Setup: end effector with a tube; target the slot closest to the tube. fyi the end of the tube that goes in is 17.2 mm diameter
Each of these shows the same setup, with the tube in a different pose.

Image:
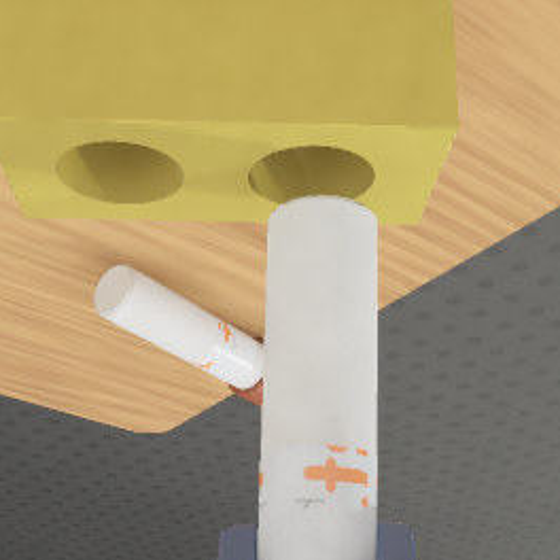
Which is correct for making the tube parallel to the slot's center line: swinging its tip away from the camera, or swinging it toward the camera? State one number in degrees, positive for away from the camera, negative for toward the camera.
2

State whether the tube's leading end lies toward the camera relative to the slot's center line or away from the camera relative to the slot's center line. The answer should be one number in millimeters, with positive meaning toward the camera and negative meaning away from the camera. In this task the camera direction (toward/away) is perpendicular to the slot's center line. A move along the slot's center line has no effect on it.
-1

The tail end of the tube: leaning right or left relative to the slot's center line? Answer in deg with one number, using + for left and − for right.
1
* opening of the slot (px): (311, 178)

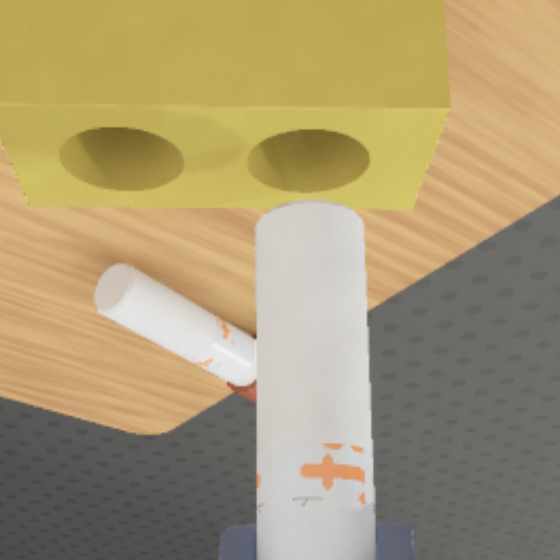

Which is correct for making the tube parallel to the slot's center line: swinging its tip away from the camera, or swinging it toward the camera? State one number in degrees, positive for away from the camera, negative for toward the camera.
0

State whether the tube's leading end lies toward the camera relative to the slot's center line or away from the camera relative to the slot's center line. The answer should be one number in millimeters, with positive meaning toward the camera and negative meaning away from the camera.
0

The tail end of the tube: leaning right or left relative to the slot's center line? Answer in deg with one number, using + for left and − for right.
0
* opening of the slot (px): (308, 162)

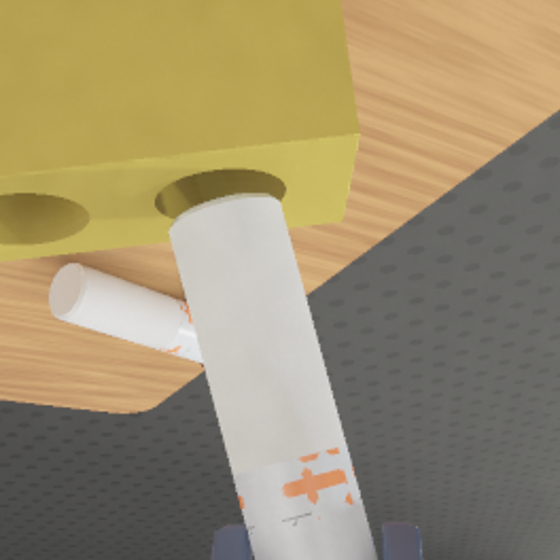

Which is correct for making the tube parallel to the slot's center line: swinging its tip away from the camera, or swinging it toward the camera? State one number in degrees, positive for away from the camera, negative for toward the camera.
6

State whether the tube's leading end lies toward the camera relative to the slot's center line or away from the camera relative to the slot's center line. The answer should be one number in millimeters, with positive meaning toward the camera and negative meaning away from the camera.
2

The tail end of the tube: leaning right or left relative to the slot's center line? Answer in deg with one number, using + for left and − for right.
-8
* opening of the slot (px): (220, 197)

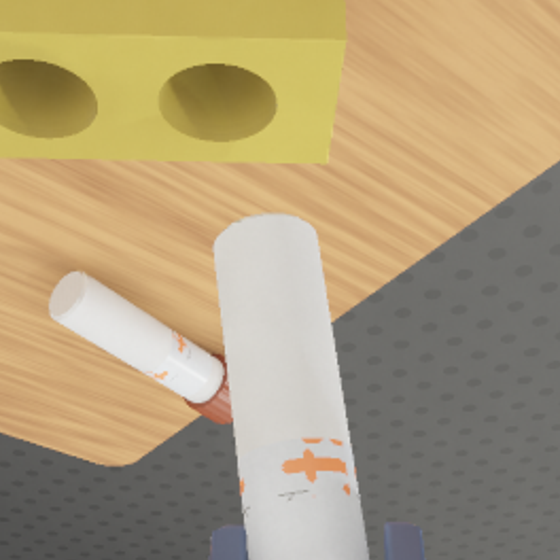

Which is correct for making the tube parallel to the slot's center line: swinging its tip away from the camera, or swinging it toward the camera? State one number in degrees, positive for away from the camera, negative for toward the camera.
0

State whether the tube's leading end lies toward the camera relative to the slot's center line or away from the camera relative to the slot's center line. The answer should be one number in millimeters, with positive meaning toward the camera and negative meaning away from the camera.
-5

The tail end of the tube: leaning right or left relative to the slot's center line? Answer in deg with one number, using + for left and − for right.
-7
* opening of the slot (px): (217, 105)

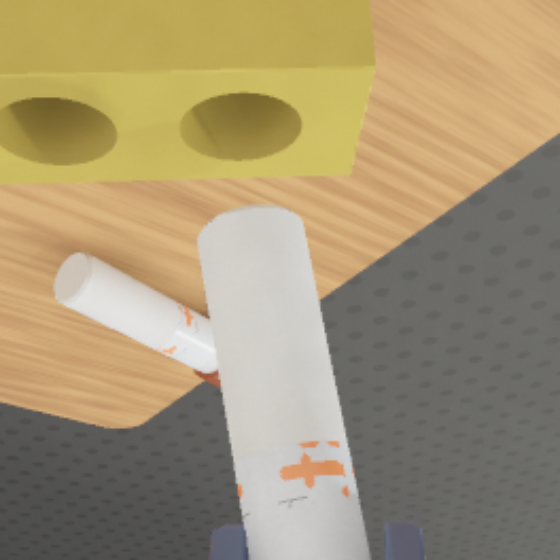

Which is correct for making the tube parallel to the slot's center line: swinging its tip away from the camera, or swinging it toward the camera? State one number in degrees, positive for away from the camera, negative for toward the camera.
-1

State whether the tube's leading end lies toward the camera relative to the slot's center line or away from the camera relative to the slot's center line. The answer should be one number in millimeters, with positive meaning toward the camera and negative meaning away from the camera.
-2

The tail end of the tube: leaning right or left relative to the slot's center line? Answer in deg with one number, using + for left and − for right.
-7
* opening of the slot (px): (240, 128)
